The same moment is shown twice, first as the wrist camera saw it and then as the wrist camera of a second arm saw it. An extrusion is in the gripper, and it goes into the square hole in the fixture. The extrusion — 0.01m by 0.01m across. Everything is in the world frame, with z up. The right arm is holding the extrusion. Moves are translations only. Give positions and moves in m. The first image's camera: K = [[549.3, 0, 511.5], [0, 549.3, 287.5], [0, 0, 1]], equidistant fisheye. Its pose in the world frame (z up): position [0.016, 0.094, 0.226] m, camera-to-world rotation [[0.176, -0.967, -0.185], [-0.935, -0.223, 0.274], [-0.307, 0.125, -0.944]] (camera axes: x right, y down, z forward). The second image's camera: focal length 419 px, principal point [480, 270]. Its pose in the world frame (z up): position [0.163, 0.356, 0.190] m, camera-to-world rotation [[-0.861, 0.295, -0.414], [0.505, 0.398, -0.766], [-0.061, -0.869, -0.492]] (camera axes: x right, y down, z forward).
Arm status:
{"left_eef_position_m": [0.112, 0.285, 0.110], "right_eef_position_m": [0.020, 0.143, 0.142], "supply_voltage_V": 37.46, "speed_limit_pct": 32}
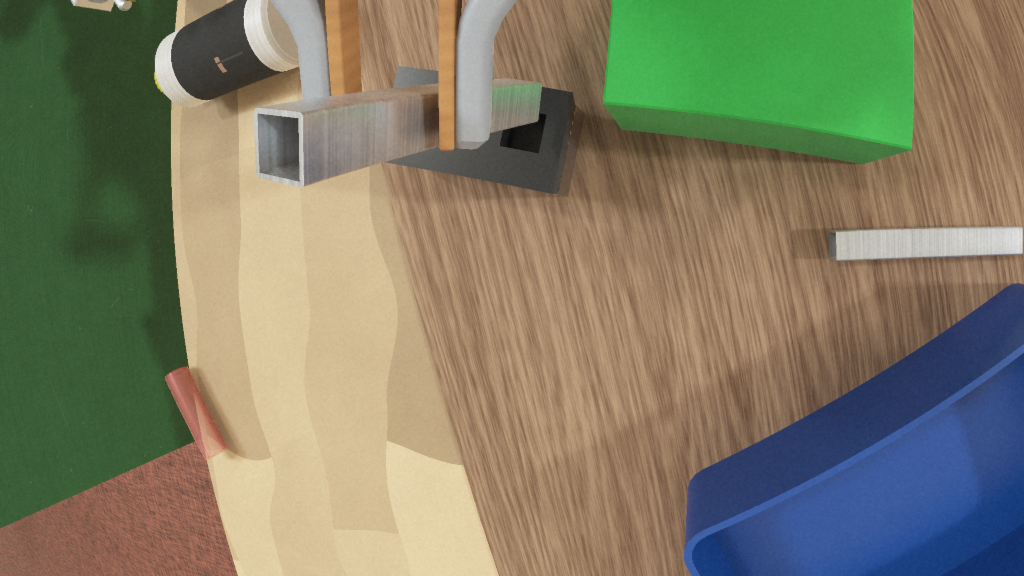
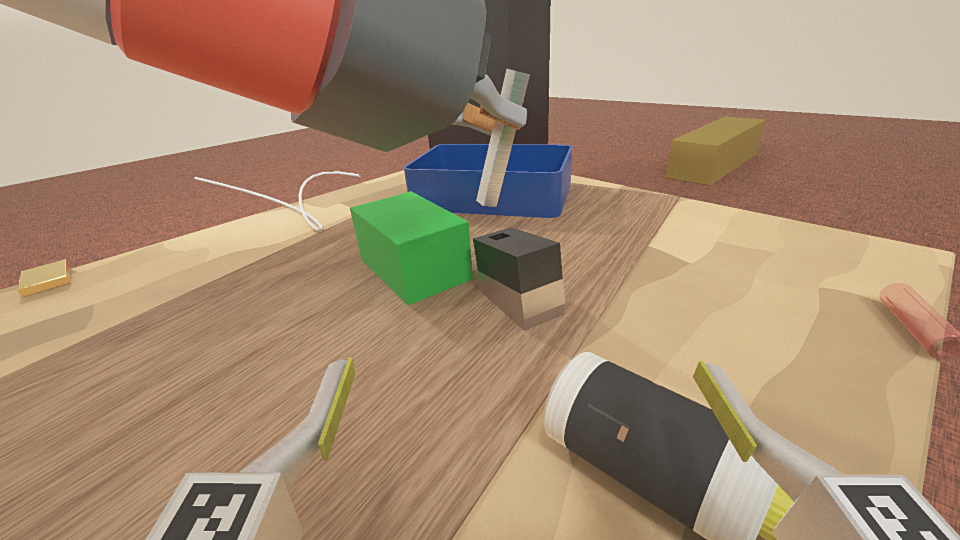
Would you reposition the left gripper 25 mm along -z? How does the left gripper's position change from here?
[0.000, 0.000, -0.025]
